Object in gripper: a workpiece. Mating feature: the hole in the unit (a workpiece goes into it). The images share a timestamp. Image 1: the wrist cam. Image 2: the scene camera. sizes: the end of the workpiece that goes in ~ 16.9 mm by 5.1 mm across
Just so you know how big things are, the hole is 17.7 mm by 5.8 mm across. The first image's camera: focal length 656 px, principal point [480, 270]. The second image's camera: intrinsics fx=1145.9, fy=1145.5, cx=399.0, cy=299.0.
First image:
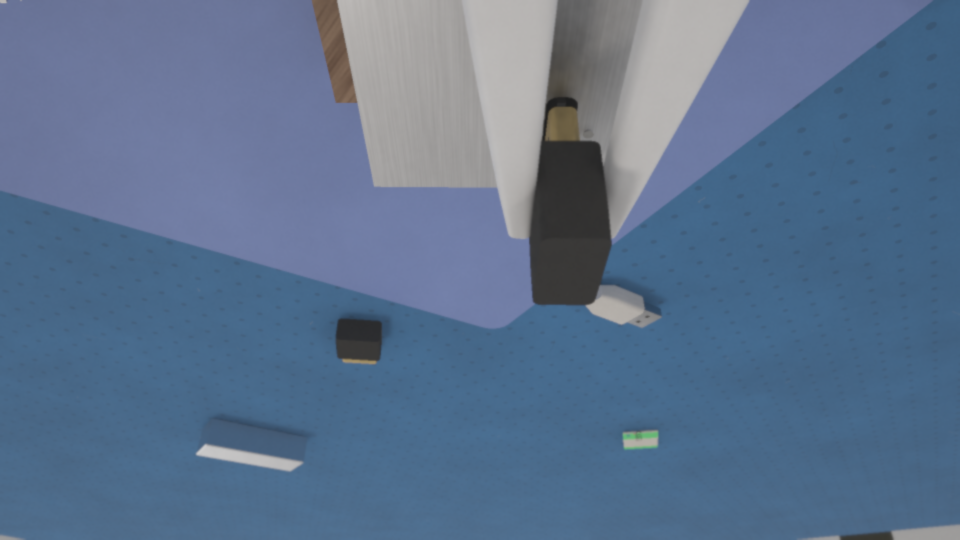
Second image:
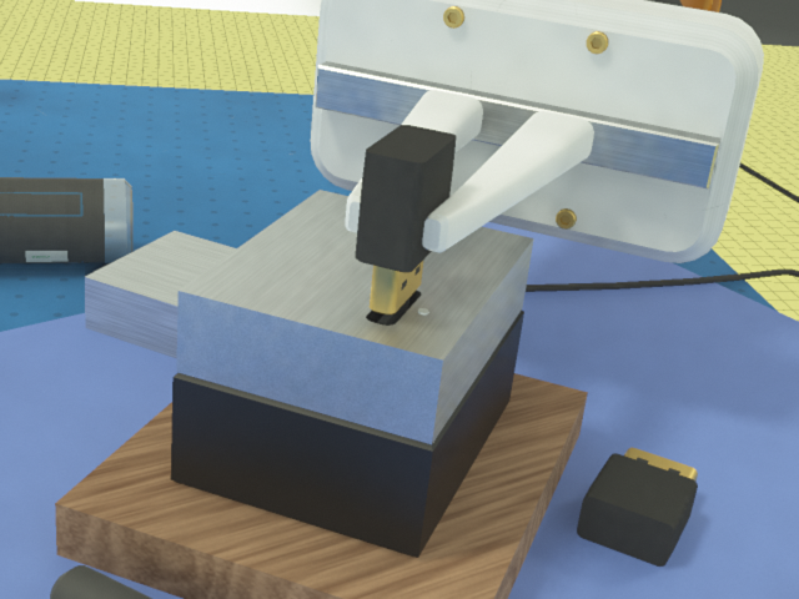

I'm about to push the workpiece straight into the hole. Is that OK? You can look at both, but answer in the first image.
Yes. It's lined up and straight, so slide it straight in.
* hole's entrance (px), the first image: [558, 133]
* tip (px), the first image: [558, 140]
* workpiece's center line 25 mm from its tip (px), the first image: [567, 249]
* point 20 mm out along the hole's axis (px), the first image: [565, 217]
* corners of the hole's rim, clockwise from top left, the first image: [546, 97], [579, 97], [568, 165], [538, 164]
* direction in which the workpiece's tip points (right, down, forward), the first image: [0.01, -0.84, 0.55]
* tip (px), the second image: [395, 296]
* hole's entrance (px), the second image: [394, 305]
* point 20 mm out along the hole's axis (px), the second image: [405, 205]
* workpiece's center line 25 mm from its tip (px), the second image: [409, 169]
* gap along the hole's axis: 1.9 mm
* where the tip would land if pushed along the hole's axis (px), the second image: [394, 305]
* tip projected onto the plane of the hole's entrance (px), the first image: [558, 132]
